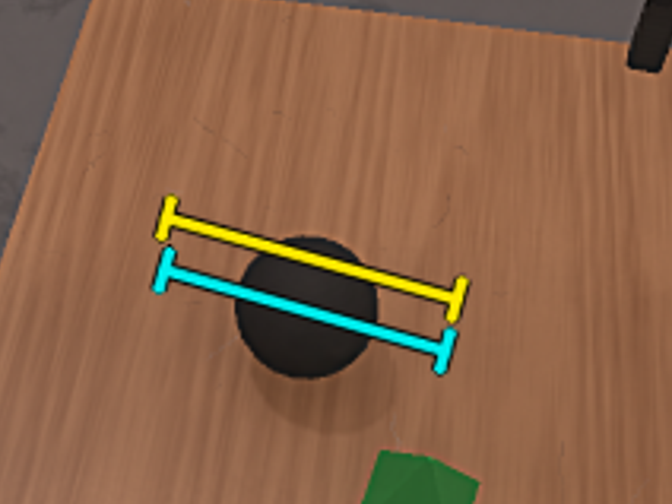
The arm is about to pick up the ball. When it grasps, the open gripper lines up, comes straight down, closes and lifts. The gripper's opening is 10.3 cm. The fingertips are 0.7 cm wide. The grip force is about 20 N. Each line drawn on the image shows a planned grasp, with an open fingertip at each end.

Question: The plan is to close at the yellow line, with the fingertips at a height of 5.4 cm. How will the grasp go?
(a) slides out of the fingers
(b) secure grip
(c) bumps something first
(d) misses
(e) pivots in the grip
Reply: d
